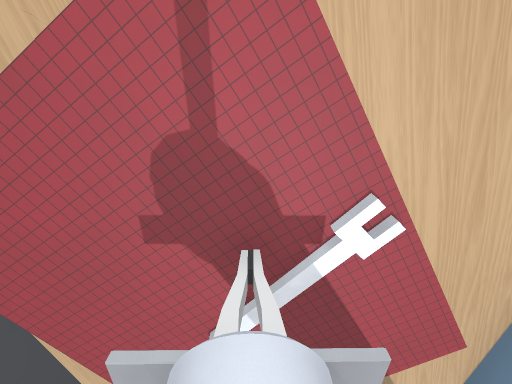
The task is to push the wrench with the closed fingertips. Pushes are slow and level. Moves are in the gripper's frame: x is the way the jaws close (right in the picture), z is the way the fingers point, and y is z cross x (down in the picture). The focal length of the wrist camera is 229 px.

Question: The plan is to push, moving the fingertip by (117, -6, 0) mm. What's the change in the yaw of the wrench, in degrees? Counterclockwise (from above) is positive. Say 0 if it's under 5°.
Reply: -26

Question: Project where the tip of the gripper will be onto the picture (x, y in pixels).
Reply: (395, 250)

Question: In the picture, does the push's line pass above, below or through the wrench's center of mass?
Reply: Above it
